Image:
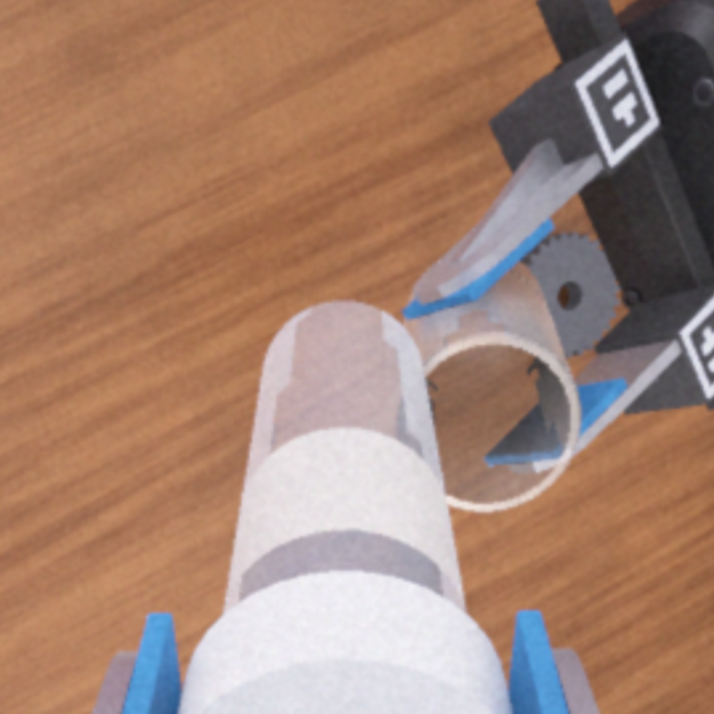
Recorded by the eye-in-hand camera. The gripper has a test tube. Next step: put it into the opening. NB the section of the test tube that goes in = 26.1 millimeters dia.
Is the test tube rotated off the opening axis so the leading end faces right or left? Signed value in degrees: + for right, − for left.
-4
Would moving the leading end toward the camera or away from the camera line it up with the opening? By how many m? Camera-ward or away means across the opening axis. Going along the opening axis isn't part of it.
Away, 0.0076 m
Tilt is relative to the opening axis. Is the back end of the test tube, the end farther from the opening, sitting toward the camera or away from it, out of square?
Away from it
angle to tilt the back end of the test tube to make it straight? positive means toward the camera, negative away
+3°
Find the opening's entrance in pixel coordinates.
[488, 427]
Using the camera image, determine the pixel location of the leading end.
[343, 382]
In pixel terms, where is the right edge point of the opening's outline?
[570, 428]
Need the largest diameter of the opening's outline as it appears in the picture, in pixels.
168 px
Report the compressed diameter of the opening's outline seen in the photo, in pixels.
156 px
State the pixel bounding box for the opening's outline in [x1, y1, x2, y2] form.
[406, 344, 571, 503]
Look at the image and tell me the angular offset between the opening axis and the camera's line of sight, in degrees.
20°
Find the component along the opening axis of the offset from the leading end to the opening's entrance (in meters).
0.0011 m
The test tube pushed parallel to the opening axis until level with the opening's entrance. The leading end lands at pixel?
[343, 380]
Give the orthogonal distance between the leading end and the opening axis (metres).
0.0252 m
